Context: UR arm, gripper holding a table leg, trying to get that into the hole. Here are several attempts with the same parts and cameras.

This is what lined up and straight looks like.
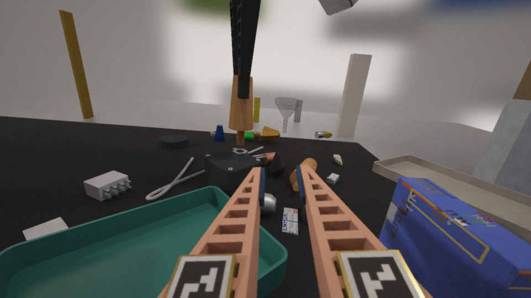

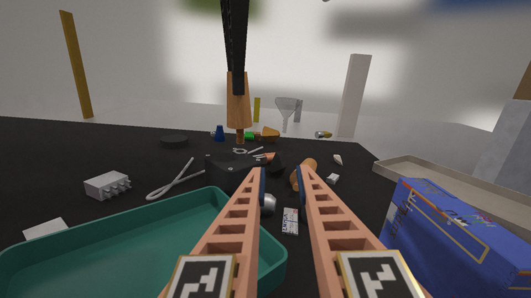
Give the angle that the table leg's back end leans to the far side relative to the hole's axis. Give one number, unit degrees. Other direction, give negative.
1
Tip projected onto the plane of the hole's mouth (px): (240, 153)
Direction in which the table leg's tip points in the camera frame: [0.01, 0.94, 0.35]
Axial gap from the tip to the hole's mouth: 14.2 mm

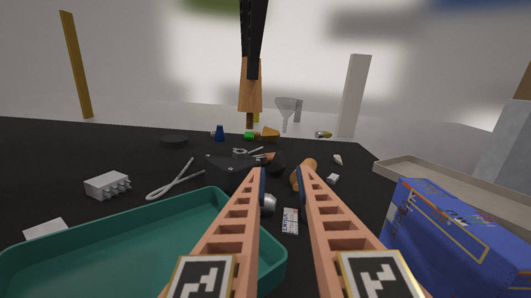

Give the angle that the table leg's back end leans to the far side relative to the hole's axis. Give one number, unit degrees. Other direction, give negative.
6
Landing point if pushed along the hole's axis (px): (248, 150)
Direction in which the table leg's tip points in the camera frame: [-0.05, 0.97, 0.26]
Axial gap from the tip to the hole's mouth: 29.6 mm
